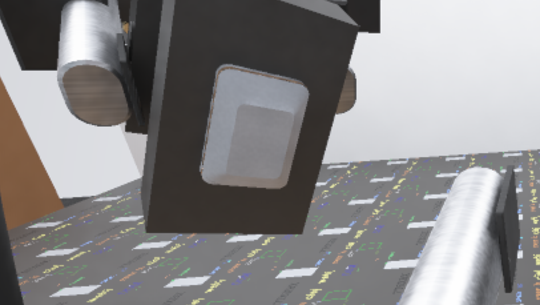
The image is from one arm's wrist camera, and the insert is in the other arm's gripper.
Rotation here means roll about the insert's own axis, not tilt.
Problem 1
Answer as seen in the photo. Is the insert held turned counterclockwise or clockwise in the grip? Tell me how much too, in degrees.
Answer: 16 degrees clockwise
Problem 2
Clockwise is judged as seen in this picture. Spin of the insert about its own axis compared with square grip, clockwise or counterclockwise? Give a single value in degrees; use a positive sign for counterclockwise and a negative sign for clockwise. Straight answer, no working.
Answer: -16
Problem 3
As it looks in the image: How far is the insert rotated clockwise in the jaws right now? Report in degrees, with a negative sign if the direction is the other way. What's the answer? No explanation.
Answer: 16
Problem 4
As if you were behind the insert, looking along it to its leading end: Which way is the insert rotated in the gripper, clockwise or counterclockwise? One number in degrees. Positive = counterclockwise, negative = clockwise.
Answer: 16
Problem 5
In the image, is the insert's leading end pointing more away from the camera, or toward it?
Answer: Toward
